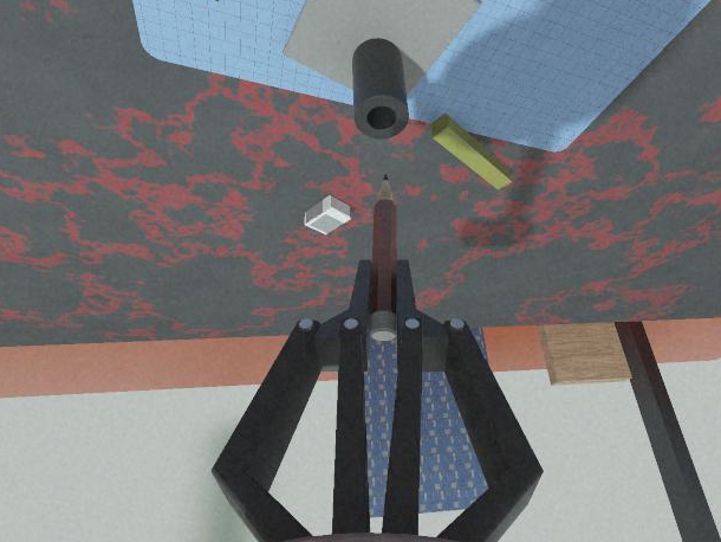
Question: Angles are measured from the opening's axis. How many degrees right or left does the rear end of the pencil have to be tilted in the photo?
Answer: 4° right.

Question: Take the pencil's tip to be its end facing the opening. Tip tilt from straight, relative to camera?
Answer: 7° away from the camera.

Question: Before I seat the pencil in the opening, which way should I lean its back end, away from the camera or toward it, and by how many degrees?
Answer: Away from the camera, by 7 degrees.

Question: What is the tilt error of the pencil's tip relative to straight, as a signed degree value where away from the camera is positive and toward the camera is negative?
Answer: +7°
